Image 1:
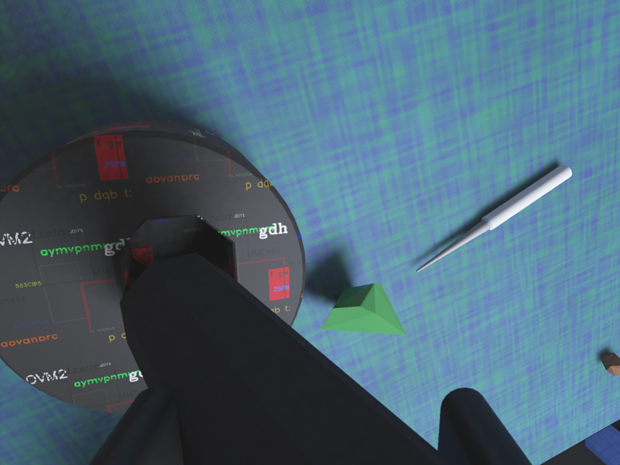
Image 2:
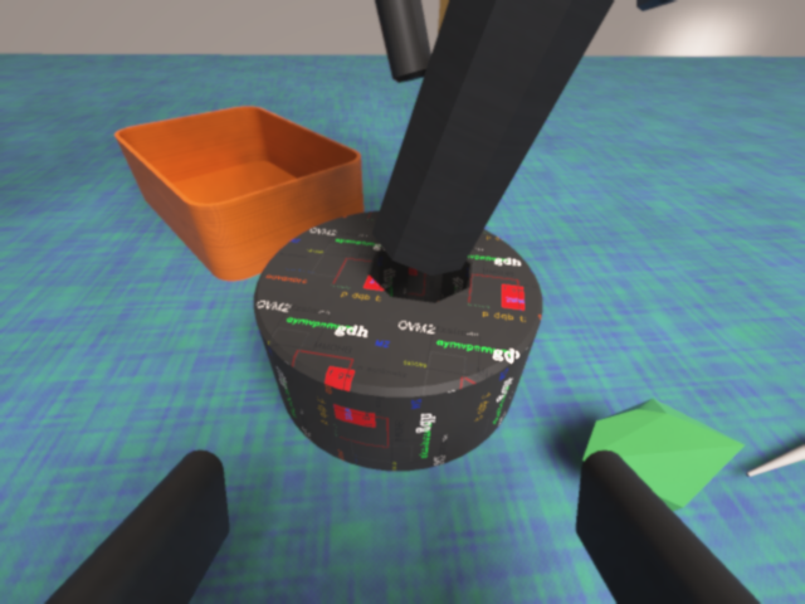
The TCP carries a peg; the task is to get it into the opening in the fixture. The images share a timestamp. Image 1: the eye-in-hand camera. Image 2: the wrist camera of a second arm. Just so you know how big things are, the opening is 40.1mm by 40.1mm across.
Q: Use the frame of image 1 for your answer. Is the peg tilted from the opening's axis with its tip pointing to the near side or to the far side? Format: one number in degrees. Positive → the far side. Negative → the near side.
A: 2.1
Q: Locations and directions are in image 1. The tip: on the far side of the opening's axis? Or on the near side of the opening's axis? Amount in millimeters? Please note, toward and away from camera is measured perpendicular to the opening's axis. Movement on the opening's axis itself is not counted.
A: Far side, 5.3 mm
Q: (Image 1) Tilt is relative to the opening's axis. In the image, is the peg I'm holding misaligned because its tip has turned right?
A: No
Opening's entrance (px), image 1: [178, 271]
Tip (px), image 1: [179, 305]
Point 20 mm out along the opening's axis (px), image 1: [179, 297]
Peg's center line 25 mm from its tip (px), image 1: [208, 342]
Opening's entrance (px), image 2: [420, 267]
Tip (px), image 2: [419, 241]
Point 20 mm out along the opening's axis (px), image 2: [423, 224]
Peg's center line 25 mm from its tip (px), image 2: [446, 182]
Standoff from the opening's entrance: 16.0 mm
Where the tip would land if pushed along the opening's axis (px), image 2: [418, 275]
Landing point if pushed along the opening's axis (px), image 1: [179, 284]
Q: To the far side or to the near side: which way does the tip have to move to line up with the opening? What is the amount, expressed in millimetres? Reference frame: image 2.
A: Far side, 5.2 mm
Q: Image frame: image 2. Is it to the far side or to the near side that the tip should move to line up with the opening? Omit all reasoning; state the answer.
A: Far side
